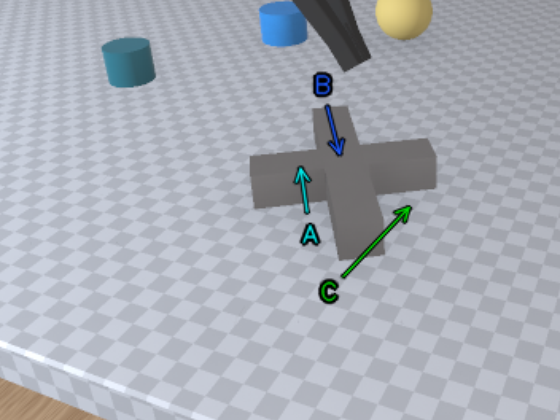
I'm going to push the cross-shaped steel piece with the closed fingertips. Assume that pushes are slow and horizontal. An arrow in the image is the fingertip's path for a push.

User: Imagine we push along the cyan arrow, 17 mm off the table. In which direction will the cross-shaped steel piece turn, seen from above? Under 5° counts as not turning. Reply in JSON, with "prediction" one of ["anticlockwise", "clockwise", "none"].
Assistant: {"prediction": "clockwise"}
